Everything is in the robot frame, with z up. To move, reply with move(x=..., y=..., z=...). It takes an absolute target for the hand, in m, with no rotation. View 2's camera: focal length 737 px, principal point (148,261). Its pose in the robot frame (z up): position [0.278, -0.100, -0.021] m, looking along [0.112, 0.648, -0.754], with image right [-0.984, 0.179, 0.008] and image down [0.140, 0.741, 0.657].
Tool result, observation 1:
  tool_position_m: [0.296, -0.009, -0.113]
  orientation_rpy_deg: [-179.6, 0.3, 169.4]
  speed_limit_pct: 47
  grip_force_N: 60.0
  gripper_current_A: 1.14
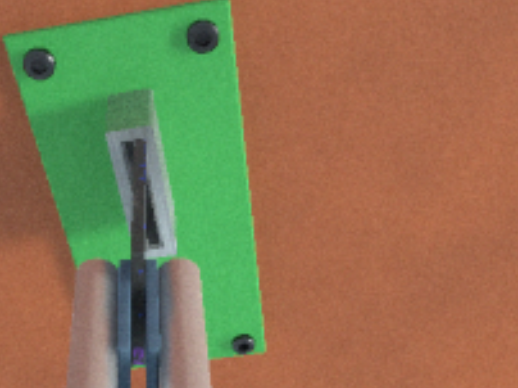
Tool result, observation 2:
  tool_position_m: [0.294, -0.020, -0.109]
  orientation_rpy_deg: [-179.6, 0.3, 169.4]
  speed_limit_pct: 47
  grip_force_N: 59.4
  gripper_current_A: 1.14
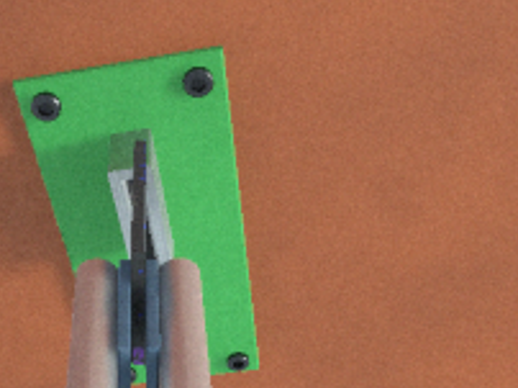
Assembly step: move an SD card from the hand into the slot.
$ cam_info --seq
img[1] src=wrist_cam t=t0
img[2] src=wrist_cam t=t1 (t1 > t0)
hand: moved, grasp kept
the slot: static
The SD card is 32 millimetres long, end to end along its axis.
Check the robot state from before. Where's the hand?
[0.294, -0.020, -0.109]
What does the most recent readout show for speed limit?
47%
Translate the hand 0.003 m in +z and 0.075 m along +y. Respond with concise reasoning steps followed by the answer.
Now at [0.294, -0.020, -0.109]
Move by [0.000, 0.075, 0.003]
x: 0.294 + 0.000 = 0.294
y: -0.020 + 0.075 = 0.055
z: -0.109 + 0.003 = -0.106
Answer: move(x=0.294, y=0.055, z=-0.106)
